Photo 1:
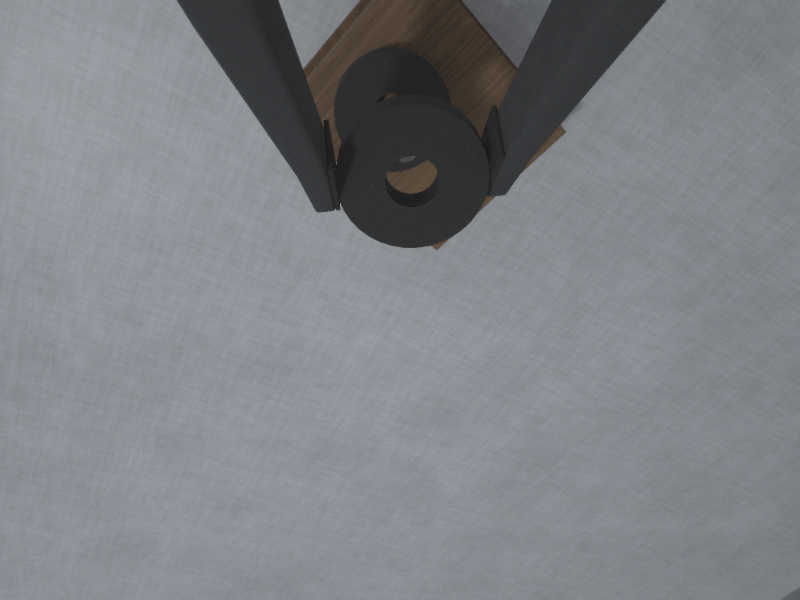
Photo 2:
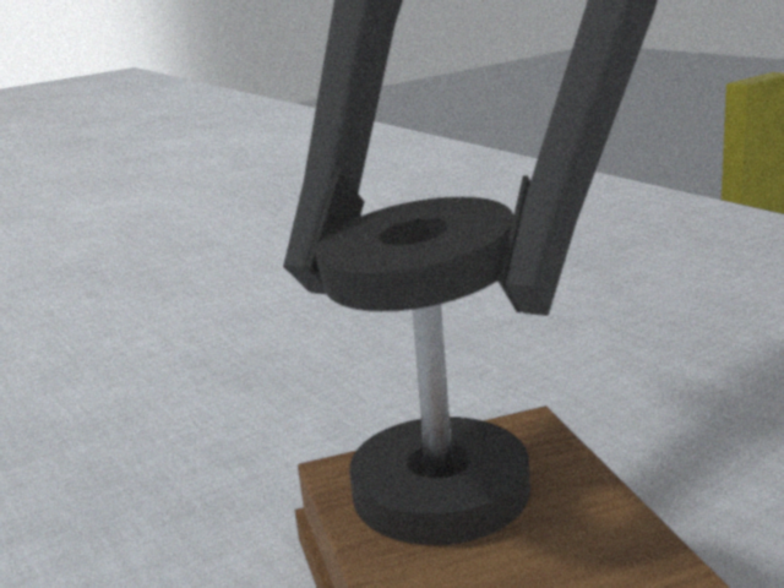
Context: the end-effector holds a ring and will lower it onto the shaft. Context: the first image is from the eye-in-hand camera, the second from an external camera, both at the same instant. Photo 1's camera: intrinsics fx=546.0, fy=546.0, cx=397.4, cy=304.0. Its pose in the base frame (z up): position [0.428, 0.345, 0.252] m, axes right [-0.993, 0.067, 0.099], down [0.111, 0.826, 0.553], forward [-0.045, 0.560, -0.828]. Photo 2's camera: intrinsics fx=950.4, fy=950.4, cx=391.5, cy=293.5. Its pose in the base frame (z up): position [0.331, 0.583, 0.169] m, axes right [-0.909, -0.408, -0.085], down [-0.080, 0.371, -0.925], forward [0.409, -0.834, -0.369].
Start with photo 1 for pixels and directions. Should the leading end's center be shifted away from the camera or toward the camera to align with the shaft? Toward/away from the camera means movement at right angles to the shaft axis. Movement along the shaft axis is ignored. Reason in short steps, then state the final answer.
Photo 1: leading end at (411, 169), shaft at (405, 151)
Photo 2: leading end at (421, 268), shaft at (426, 300)
Let g be the gap along the axis, d the offset away from photo 1's camera, and s the offset to the right in photo 1
s ≈ -0.2 mm
In photo 1 it looks 5.3 mm out along the axis: 0.33 g + 0.94 d = 5.3
In photo 2 it looks 7.1 mm out along the axis: 0.93 g - 0.37 d - 0.06 s = 7.1
Solving: g = 8.7 mm, d = 2.6 mm
So: Toward

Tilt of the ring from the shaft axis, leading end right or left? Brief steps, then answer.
Leading end at (411, 169)
10 mm back along its center line: (412, 184)
If it were straight, that would be at (415, 181)
The difference has a component of 3.7 px left
At about 3.56 px/mm, that's 3.7 / 3.56 = 1.0 mm
Its tail end leans asin(1.0 / 10) = 6° that way, so its leading end points right
So: Right

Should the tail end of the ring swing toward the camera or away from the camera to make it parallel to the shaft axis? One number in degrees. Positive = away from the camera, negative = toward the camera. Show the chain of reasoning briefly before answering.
If it were straight, the ring would be seen about 21° from end-on
It's seen about 24° from end-on
Its tail end leans 24 - 21 = 3° away from the camera, so its leading end points toward the camera
So: -3

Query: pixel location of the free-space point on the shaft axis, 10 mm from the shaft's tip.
(409, 162)

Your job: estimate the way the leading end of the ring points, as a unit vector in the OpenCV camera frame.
[-0.01, -0.61, 0.79]

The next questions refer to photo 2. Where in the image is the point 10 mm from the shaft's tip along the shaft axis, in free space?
(422, 258)

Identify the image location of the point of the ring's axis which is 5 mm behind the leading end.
(416, 247)

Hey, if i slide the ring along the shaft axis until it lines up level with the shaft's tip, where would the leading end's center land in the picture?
(423, 304)

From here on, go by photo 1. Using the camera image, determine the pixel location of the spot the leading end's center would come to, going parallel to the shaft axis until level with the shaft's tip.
(408, 159)
